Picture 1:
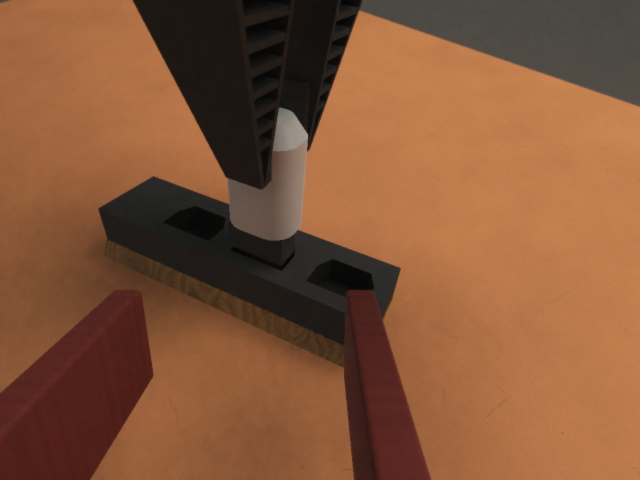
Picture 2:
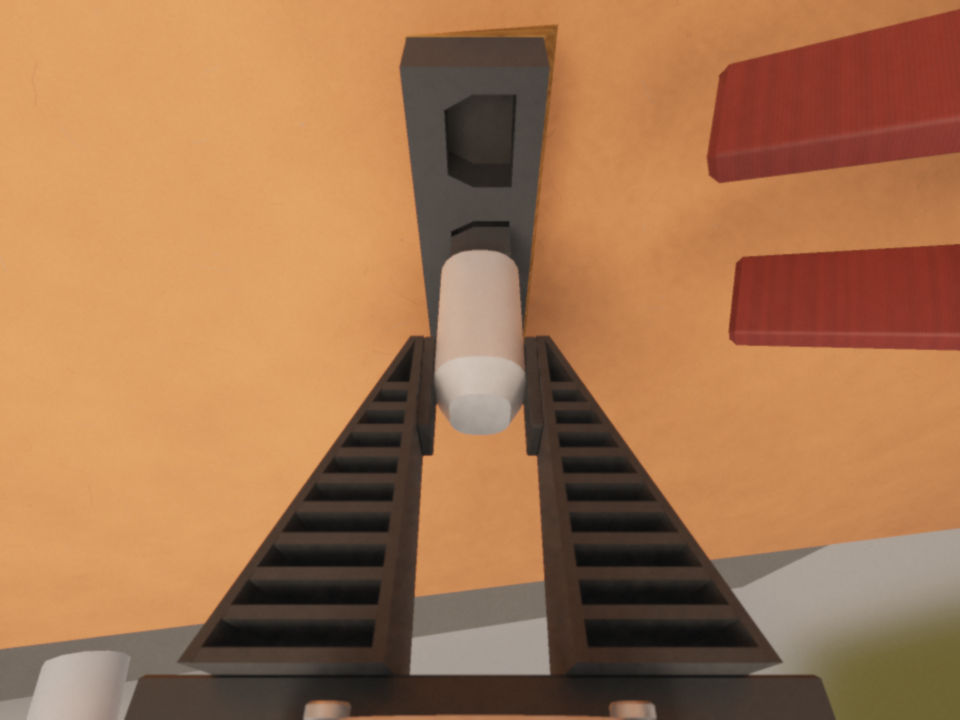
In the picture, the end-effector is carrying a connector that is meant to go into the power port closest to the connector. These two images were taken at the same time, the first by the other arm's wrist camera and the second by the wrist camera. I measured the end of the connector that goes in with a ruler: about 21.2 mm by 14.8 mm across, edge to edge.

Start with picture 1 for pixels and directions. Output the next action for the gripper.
It's lined up and straight, so guide it straight in.
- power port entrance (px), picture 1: (266, 248)
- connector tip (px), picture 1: (266, 244)
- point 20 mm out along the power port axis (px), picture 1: (266, 203)
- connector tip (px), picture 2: (480, 259)
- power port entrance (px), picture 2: (479, 254)
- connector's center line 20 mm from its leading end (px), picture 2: (480, 312)
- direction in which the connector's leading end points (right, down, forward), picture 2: [0.00, -0.78, 0.62]
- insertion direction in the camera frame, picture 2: [0.00, -0.78, 0.62]
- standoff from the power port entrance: 2 mm
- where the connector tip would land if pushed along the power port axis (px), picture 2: (479, 254)
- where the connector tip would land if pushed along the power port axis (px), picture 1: (266, 248)
